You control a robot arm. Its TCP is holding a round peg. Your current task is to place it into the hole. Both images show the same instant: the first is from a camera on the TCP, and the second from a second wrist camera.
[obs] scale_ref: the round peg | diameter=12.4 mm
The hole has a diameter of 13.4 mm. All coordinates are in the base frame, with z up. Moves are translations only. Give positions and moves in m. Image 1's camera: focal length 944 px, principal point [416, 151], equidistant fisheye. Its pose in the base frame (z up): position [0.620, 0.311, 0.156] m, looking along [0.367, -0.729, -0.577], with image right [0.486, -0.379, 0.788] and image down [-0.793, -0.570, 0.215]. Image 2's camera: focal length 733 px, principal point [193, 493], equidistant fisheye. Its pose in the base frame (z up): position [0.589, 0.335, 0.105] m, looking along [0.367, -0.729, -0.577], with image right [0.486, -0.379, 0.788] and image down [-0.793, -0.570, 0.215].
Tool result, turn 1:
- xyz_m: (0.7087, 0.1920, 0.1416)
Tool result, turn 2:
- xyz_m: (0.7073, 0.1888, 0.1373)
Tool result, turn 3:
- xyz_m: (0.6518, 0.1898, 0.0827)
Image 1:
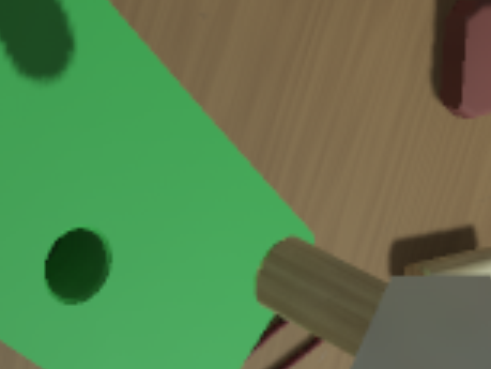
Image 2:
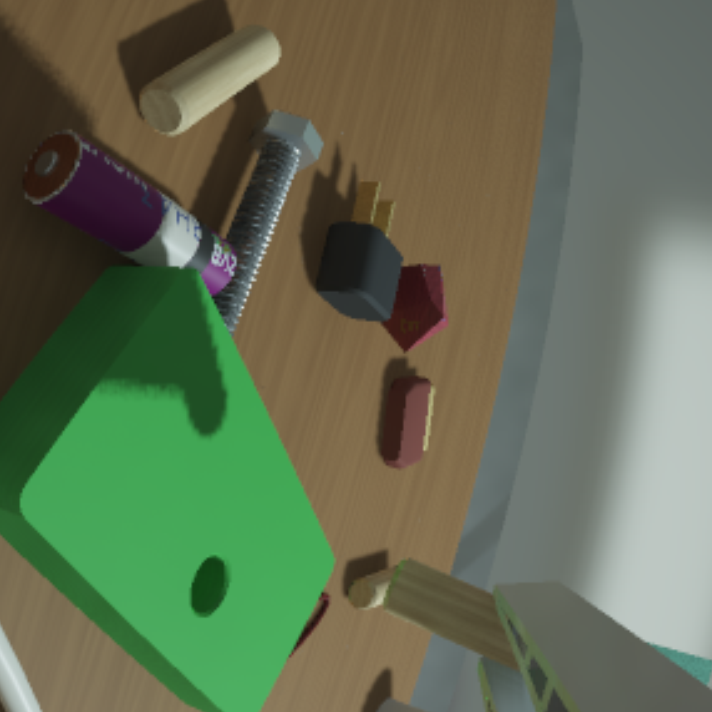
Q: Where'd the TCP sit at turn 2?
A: (0.7073, 0.1888, 0.1373)
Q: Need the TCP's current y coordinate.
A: 0.1898
